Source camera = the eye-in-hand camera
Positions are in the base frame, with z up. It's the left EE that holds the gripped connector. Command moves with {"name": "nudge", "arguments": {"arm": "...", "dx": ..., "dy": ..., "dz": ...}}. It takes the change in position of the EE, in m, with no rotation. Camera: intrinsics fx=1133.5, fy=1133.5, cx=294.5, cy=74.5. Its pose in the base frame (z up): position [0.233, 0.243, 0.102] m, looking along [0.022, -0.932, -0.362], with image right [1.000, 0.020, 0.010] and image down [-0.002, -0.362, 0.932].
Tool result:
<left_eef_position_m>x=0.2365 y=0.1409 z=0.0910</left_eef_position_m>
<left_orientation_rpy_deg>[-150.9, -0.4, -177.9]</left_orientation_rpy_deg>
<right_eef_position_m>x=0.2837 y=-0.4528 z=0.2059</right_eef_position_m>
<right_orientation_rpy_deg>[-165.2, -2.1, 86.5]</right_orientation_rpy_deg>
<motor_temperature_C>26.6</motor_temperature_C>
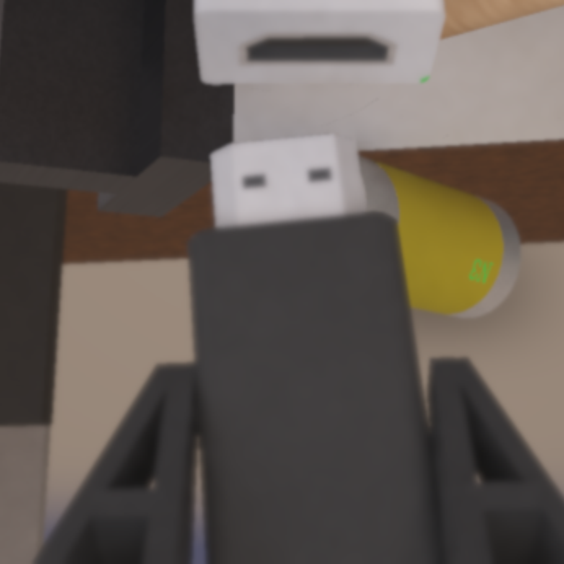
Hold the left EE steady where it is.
{"name": "nudge", "arguments": {"arm": "left", "dx": 0.0000, "dy": 0.0000, "dz": 0.0000}}
